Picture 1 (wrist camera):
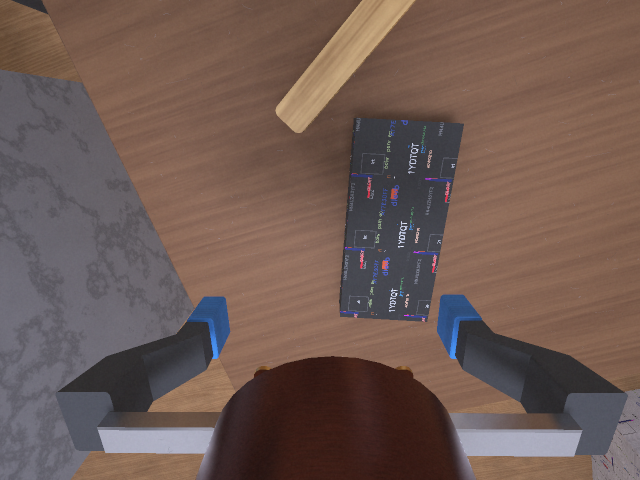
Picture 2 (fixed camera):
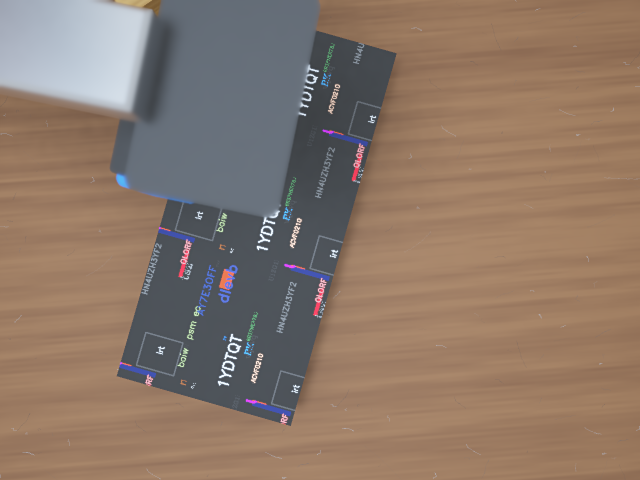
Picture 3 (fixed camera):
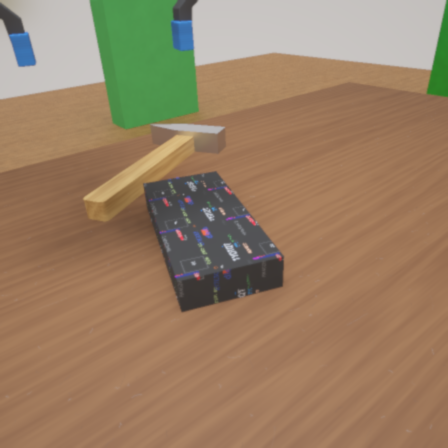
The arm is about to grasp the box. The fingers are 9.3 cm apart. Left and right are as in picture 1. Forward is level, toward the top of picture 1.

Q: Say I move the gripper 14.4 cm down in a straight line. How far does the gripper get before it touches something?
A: About 13.3 cm
